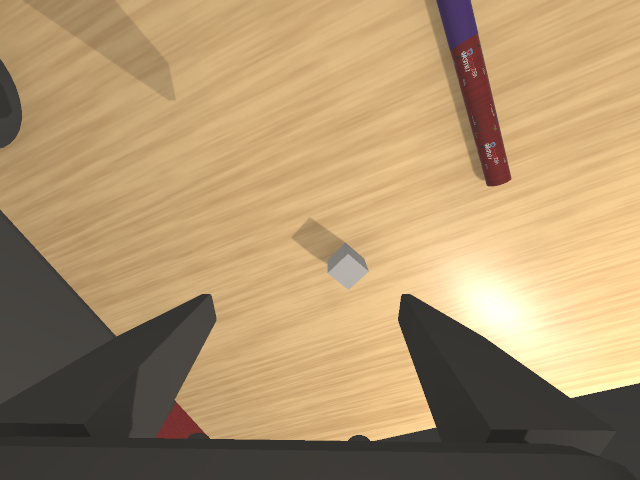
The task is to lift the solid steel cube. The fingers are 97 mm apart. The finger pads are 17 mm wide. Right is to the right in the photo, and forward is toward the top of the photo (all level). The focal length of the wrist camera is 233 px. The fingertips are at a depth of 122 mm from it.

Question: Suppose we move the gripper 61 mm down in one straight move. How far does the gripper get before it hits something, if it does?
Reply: All the way
